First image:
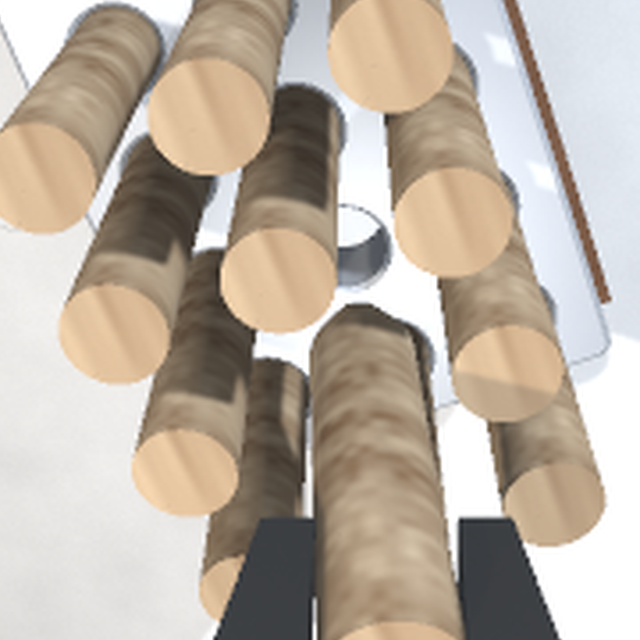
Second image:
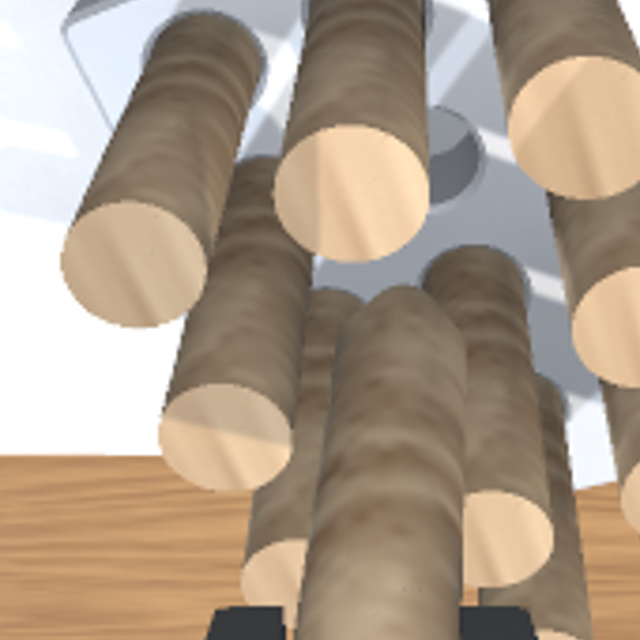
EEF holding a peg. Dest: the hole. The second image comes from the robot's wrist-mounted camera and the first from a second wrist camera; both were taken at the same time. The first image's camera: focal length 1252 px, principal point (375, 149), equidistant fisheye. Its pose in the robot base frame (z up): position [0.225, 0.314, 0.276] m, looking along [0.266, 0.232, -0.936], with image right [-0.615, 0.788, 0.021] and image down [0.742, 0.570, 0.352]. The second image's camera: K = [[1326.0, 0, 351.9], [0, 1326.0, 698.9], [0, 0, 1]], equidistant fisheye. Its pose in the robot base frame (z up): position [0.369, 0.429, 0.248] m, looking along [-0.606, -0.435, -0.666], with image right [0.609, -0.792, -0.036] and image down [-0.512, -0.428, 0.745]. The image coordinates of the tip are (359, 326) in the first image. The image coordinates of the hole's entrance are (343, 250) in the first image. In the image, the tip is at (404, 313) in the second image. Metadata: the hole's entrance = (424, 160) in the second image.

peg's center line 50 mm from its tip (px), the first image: (378, 515)
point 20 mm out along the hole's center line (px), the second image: (425, 221)
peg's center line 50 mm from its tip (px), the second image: (382, 585)
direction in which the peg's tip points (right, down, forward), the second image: [0.07, -0.75, 0.65]
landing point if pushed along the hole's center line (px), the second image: (405, 186)
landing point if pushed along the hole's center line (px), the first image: (357, 228)
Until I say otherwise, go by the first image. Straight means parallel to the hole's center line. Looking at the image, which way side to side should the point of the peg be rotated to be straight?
Right
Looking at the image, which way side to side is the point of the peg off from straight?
Left
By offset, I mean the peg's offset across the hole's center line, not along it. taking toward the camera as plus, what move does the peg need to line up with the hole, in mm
-4.5 mm
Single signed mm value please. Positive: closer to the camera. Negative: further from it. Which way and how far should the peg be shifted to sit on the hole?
-4.5
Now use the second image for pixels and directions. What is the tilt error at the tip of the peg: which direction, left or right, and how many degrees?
Right, 2°
